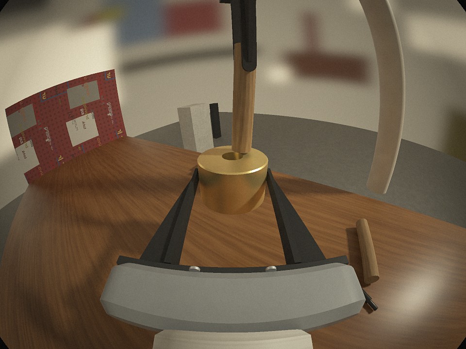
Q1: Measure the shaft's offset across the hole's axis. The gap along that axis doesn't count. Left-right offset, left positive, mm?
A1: -8.1 mm
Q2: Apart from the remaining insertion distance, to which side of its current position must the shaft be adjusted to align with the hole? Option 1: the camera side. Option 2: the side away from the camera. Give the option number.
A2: 1
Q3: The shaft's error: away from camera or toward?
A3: Away from the camera.
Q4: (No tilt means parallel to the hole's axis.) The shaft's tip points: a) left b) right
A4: a
